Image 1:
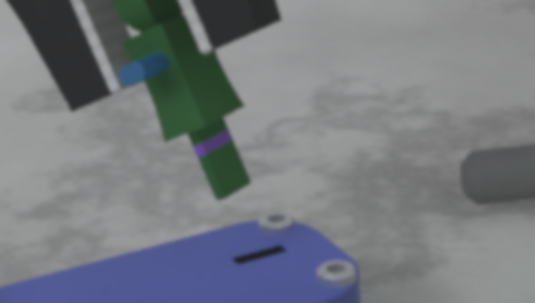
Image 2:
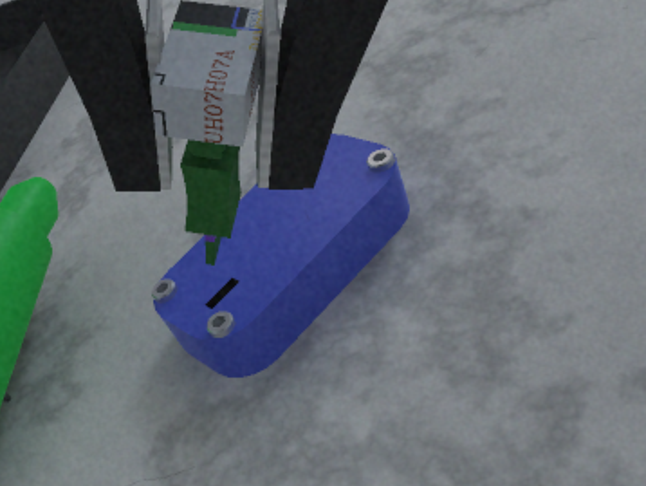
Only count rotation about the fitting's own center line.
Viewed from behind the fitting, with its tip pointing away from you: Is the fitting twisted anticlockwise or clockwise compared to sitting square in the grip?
Clockwise
